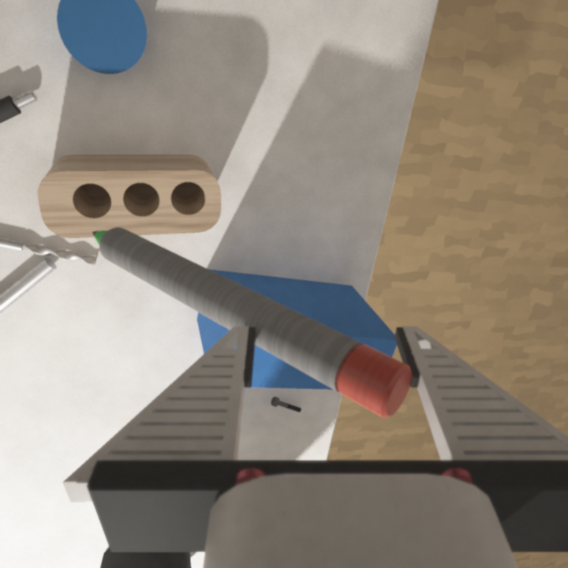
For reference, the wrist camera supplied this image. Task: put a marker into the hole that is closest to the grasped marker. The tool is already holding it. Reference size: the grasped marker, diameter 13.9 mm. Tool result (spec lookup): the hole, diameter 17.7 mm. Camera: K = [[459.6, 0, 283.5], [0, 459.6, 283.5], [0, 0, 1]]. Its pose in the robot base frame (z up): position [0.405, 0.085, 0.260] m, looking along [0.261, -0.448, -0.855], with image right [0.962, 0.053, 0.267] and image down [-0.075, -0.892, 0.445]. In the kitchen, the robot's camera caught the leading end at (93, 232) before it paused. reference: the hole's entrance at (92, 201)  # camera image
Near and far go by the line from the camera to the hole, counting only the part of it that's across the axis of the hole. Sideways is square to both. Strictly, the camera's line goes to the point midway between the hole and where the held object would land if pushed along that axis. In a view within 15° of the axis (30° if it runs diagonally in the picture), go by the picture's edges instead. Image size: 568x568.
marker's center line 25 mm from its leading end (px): (128, 250)

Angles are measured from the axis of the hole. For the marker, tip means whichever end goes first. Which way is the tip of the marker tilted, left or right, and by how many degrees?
Left, 31 degrees

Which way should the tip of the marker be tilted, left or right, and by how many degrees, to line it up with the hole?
Right, 31 degrees

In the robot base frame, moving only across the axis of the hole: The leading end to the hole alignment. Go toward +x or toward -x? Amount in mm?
4.4 mm -x

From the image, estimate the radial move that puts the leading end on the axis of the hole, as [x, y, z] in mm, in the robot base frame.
[-4.4, -0.1, 0.0]

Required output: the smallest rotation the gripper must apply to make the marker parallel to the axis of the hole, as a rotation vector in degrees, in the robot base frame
[0, -34, 0]
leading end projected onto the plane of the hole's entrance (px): (101, 200)

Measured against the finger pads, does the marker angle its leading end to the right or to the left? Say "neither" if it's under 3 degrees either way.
left
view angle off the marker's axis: 33 degrees
